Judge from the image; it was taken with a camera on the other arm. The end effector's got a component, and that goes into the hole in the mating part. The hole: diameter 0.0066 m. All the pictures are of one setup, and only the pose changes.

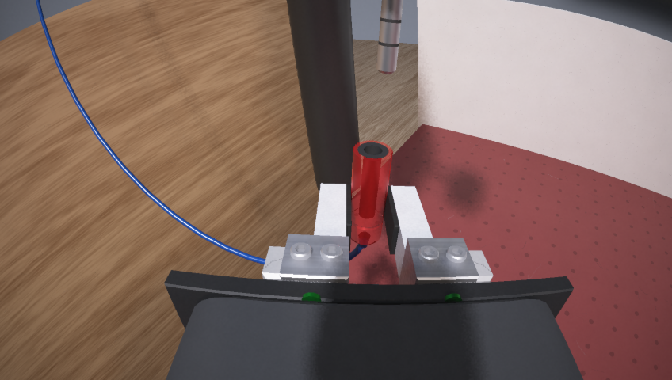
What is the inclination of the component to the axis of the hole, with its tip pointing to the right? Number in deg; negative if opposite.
-1
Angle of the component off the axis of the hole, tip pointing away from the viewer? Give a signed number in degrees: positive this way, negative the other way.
-2
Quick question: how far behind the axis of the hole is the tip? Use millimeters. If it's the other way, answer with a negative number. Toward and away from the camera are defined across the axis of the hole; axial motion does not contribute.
1.7

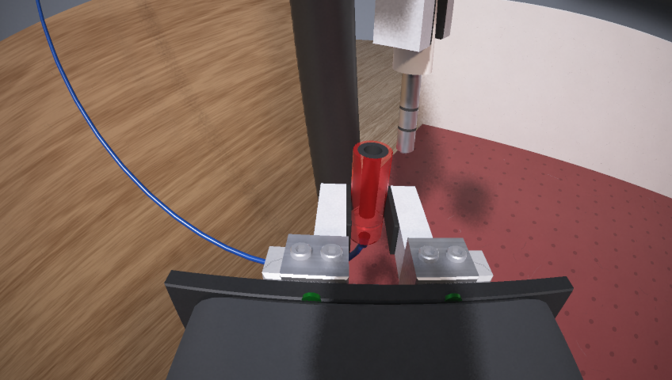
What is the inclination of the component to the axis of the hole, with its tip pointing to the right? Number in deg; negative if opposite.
2
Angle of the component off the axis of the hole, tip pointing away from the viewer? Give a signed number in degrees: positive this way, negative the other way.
-1

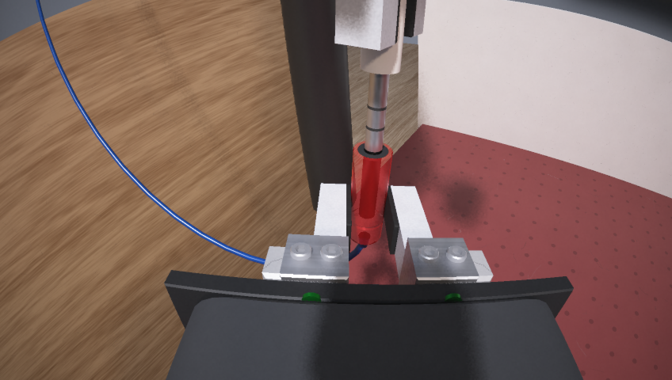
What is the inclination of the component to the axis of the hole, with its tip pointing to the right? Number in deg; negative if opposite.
0
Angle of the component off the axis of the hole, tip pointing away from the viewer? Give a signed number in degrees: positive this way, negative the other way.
0
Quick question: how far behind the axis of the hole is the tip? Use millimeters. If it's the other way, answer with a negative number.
0.0

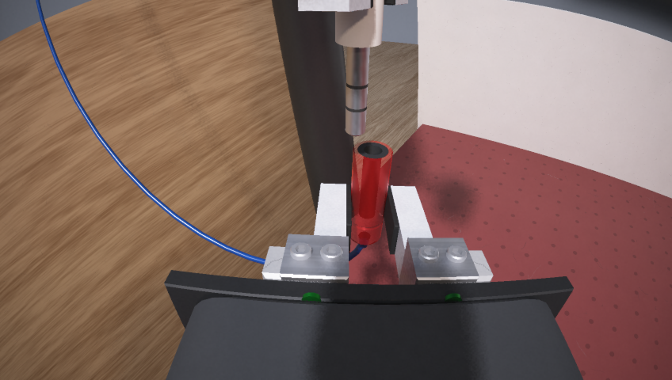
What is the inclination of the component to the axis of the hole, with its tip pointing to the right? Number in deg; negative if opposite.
1
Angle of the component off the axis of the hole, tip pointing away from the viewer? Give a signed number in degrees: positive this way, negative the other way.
4
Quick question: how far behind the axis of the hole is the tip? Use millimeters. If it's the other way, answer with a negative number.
-8.1
